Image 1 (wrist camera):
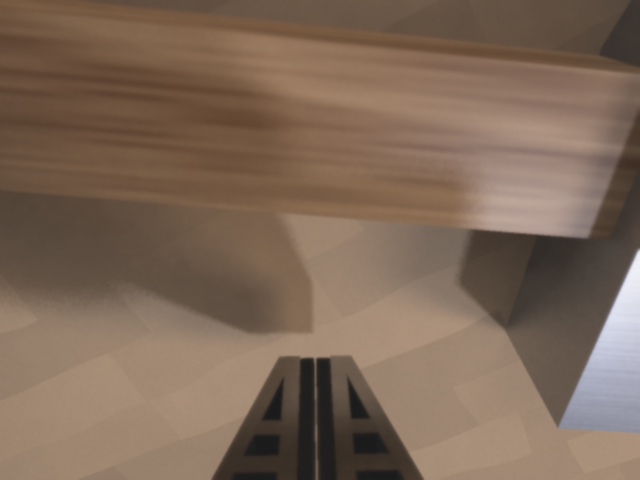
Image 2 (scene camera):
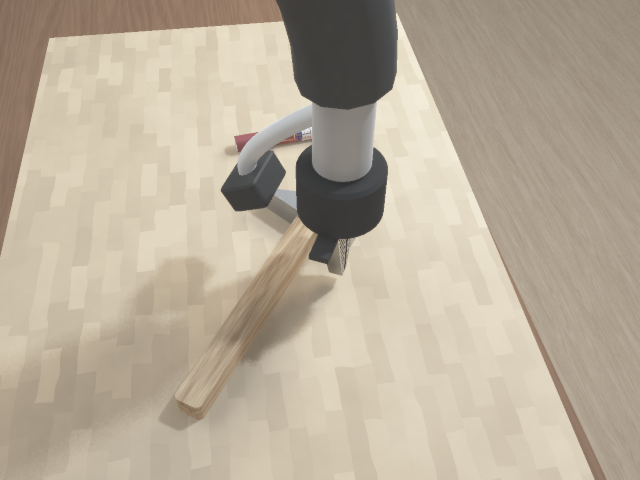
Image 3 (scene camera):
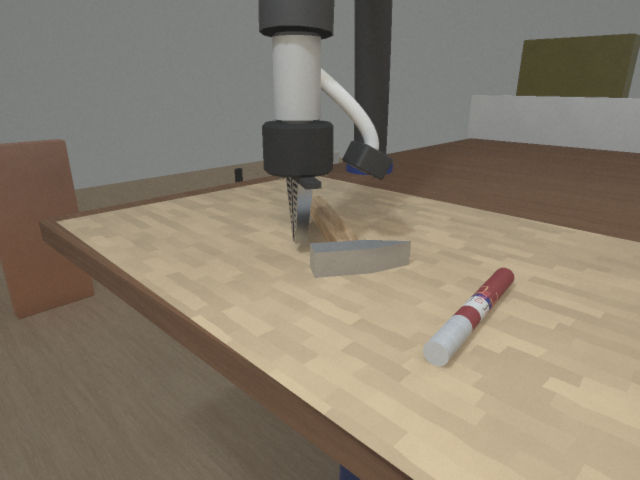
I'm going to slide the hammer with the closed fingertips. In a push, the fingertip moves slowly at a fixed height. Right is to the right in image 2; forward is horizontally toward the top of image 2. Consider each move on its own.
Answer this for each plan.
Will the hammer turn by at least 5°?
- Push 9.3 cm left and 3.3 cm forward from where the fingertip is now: Yes.
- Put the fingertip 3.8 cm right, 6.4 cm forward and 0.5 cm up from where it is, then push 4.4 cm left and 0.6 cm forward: No.
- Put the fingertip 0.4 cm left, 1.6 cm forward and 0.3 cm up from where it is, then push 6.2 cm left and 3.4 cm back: Yes.
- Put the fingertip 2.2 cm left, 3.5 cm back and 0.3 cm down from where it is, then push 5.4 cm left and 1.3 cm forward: Yes.
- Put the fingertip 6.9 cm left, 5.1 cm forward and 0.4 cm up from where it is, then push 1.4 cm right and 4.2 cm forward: Yes.
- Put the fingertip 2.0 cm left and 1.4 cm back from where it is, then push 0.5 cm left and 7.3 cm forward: Yes.
